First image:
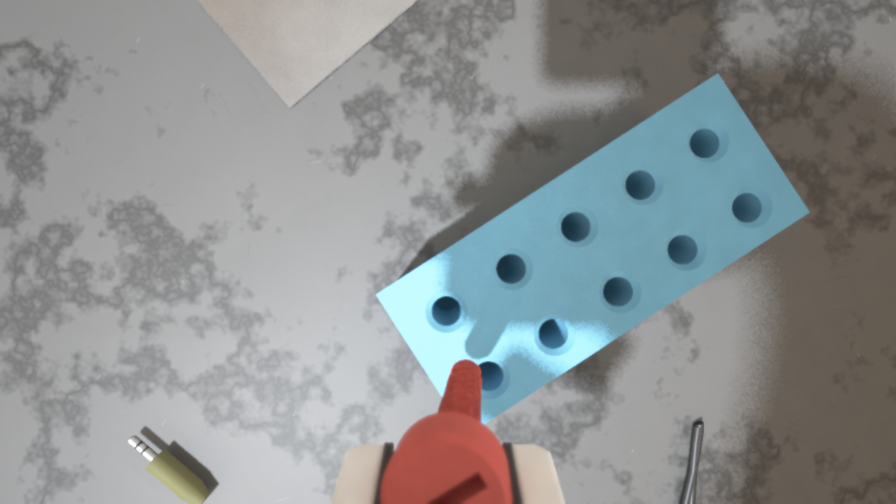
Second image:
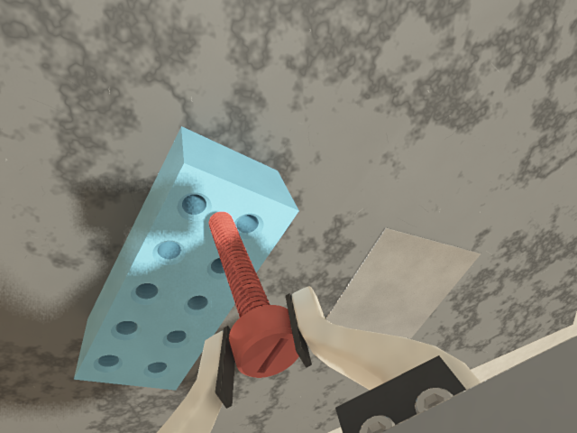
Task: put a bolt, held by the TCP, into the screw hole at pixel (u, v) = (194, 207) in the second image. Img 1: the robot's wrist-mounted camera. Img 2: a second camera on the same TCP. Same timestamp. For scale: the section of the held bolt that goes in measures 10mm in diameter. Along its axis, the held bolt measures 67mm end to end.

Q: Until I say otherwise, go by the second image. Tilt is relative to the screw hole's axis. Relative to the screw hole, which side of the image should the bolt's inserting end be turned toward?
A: Right

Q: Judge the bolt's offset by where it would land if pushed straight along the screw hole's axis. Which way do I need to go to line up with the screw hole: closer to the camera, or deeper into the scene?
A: Closer to the camera.

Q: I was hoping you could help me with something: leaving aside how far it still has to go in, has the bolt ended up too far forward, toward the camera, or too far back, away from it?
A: back

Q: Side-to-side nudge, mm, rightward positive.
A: -9.5 mm
